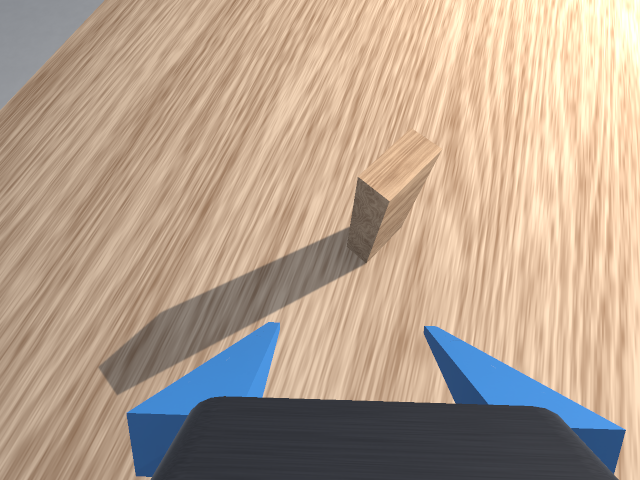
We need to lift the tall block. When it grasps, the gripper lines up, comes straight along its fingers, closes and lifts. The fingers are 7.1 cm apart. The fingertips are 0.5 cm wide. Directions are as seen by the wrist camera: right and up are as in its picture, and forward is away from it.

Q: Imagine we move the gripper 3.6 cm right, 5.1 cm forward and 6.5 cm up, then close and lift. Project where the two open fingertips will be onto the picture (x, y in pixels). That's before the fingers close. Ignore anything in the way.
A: (343, 206) and (451, 208)

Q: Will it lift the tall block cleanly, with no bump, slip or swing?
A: Yes.
